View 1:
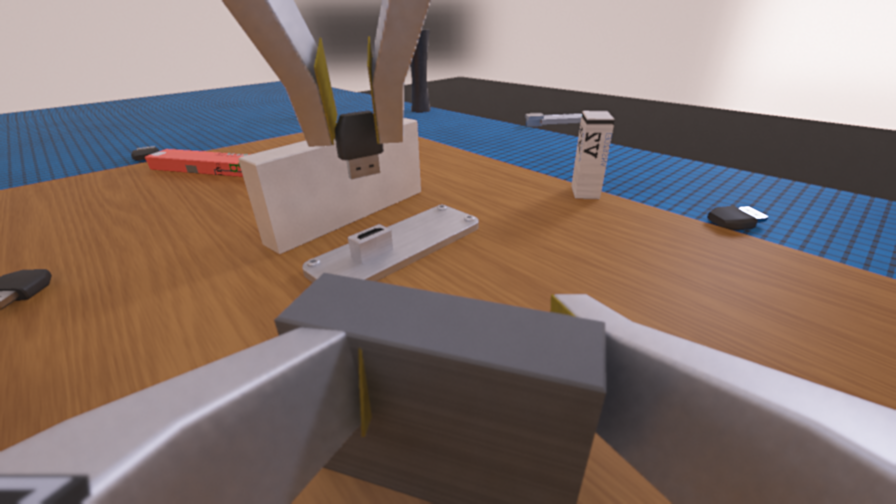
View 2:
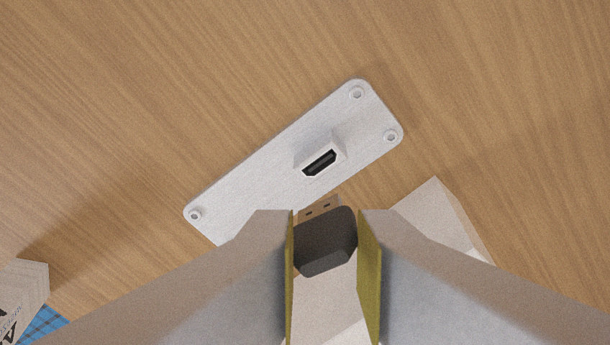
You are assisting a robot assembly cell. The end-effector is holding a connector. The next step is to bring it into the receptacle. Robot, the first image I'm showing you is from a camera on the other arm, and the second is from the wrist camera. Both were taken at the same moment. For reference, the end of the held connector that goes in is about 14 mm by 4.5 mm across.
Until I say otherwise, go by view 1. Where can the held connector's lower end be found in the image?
(364, 175)
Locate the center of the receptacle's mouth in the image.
(369, 233)
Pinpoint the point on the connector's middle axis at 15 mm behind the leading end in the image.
(359, 141)
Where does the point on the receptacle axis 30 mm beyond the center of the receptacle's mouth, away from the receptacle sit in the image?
(361, 173)
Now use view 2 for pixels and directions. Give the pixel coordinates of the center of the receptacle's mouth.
(320, 164)
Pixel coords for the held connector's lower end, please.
(320, 206)
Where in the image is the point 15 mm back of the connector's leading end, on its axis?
(322, 236)
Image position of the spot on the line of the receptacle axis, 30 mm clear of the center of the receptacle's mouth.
(323, 209)
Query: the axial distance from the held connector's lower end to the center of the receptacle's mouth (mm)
29.0
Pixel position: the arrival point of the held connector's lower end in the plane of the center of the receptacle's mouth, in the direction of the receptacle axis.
(318, 163)
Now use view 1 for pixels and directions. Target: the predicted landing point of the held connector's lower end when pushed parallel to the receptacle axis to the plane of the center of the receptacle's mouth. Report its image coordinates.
(371, 233)
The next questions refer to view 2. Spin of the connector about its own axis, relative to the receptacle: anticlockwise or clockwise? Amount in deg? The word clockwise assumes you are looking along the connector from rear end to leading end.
11° clockwise
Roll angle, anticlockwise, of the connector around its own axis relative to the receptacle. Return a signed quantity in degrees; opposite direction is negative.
-11
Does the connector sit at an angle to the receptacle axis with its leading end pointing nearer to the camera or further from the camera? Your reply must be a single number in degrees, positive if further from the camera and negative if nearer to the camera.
0
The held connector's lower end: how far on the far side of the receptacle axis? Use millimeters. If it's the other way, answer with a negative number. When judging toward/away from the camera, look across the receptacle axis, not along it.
-0.4
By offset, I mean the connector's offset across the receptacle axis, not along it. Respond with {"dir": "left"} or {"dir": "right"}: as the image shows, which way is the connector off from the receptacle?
{"dir": "left"}
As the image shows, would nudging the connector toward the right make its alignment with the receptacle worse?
No
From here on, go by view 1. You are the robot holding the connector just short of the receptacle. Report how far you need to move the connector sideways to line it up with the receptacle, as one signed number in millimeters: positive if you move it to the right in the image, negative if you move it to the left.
-0.8 mm
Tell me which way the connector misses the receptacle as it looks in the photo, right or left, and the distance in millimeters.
Right, 0.8 millimeters
